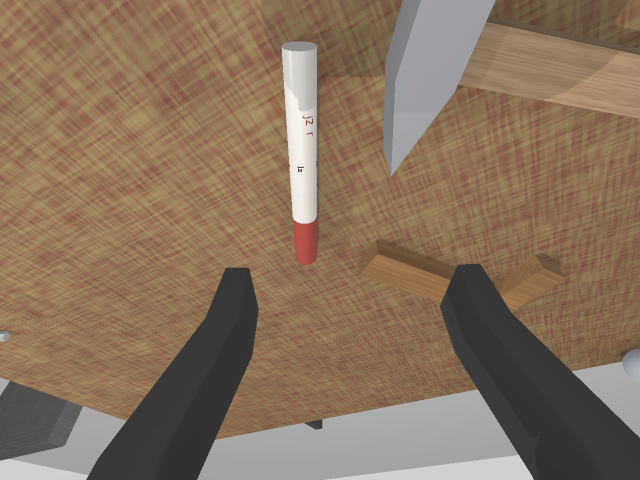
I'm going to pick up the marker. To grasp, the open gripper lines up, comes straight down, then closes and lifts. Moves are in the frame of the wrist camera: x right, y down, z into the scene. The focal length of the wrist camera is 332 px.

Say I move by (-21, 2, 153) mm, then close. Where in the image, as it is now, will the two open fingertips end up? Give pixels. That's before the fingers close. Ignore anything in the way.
(266, 262) and (343, 261)

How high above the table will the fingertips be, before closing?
7 mm

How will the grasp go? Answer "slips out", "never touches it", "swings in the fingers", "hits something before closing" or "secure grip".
secure grip

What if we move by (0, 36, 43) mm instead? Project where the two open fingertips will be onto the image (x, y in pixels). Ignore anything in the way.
(273, 358) and (409, 356)

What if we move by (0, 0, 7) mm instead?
(258, 287) and (439, 284)

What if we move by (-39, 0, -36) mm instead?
(22, 318) and (322, 313)

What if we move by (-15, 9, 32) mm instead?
(232, 299) and (379, 297)
